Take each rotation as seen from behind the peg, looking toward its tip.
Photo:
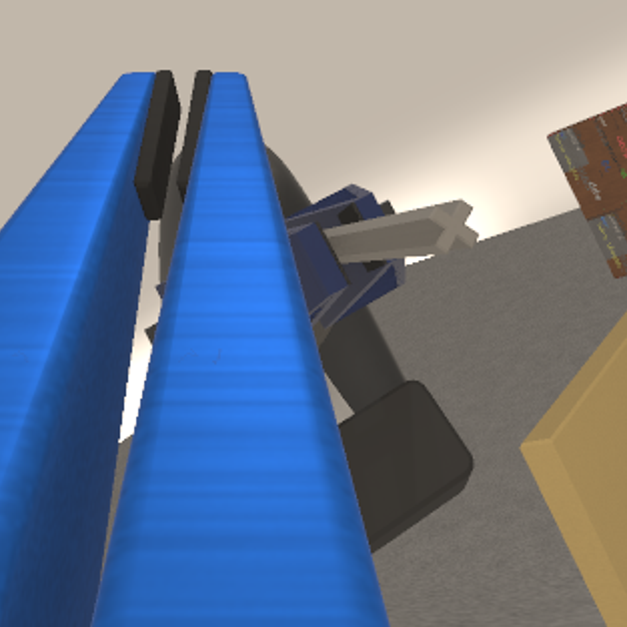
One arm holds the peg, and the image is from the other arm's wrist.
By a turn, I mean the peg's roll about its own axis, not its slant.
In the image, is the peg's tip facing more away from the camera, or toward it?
Toward
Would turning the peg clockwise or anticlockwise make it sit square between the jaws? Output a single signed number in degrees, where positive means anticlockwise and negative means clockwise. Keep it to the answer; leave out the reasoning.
30
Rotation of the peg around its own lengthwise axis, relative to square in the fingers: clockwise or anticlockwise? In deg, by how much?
30° clockwise
